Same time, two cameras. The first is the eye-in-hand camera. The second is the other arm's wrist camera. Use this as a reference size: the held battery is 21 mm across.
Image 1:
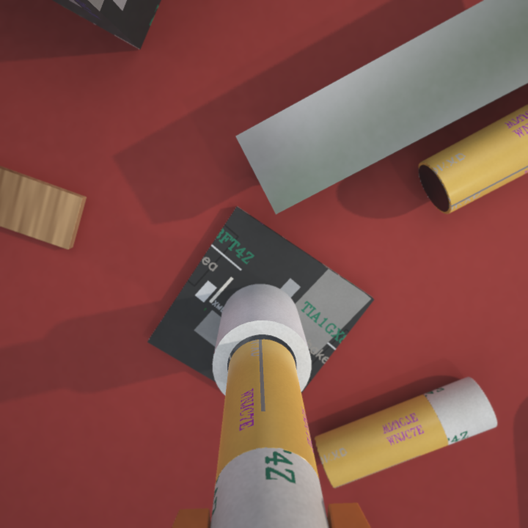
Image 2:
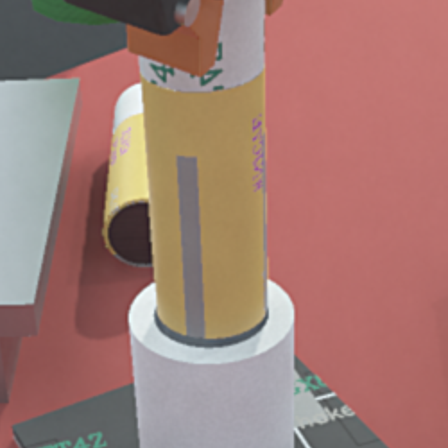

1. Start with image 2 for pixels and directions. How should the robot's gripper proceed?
It's lined up and straight, so push it straight in.
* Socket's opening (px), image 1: [262, 366]
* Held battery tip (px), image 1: [262, 369]
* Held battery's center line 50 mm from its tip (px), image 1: [267, 494]
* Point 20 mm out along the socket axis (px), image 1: [263, 402]
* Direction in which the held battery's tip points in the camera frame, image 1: [-0.02, -0.25, 0.97]
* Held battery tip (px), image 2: [212, 306]
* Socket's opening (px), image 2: [211, 313]
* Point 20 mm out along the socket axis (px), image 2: [207, 223]
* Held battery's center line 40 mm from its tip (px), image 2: [204, 116]
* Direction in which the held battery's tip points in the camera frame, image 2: [0.06, 0.85, 0.52]
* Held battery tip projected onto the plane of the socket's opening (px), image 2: [212, 313]
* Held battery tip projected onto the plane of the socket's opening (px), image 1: [262, 367]
